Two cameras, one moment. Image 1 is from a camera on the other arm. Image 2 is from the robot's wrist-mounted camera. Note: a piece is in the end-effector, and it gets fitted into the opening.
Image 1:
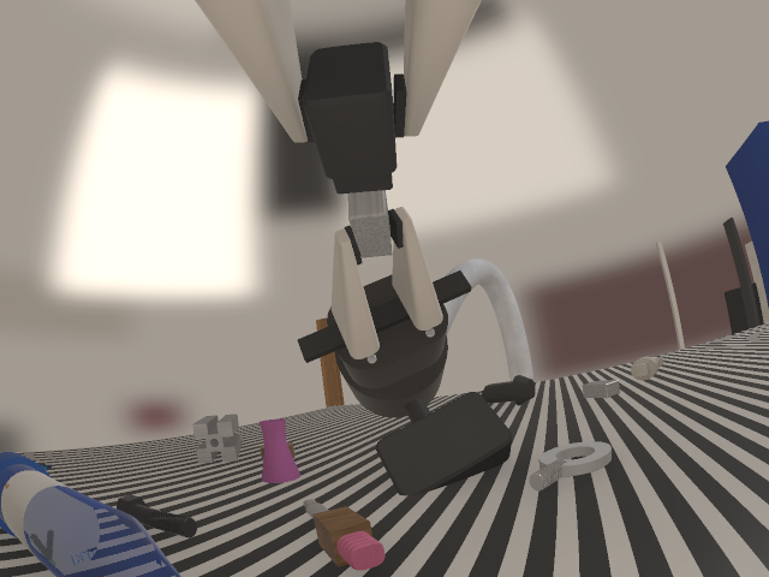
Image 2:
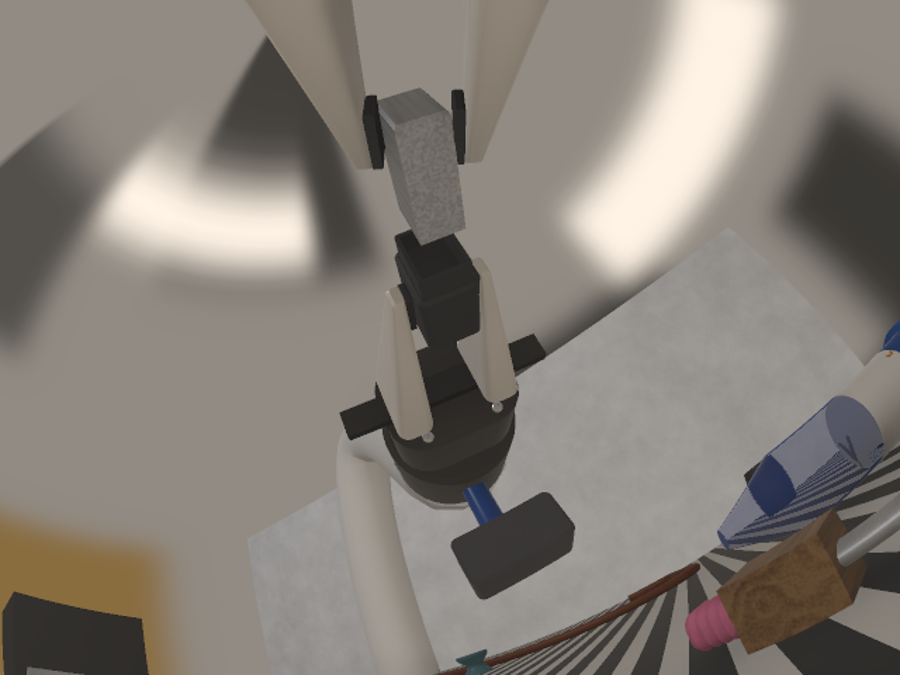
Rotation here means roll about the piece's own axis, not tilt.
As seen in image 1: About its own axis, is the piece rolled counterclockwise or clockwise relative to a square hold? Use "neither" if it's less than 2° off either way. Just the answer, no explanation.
Clockwise
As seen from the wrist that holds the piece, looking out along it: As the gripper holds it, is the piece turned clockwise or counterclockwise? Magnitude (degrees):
21° counterclockwise
